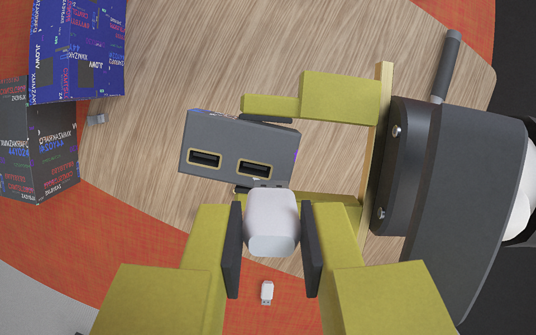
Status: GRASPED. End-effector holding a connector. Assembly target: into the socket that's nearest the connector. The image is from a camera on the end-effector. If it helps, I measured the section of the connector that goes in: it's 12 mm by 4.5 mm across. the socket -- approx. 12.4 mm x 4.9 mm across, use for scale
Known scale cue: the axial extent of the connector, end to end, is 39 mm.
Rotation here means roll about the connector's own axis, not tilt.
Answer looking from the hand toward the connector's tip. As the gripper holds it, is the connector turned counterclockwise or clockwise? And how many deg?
3 degrees clockwise

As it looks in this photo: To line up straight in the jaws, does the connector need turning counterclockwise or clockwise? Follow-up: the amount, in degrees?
3 degrees counterclockwise
